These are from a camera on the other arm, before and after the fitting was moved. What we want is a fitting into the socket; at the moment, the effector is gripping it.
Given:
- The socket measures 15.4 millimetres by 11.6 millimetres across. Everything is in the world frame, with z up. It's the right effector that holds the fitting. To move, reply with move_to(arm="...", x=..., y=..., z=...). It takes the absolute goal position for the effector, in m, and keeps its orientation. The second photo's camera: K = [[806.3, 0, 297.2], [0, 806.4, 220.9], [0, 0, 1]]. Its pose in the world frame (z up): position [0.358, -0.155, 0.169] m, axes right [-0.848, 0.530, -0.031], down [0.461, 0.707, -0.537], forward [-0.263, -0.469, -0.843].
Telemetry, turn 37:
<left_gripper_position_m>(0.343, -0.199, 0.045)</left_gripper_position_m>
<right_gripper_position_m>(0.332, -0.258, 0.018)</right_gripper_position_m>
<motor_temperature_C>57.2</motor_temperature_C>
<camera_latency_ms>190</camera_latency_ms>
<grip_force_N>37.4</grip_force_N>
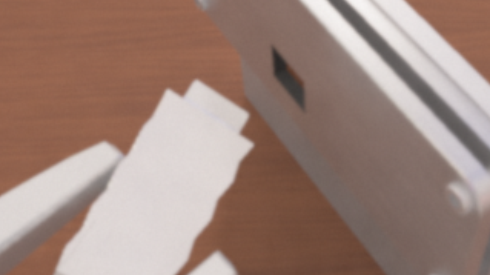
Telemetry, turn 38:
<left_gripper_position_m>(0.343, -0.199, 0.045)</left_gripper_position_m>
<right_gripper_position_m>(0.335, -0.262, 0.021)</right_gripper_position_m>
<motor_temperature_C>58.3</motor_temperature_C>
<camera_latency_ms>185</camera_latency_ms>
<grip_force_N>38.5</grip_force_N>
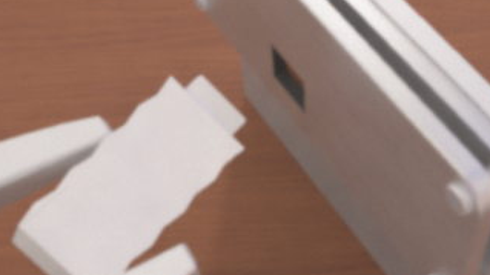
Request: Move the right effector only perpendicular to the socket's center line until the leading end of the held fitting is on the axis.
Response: move_to(arm="right", x=0.335, y=-0.262, z=0.018)
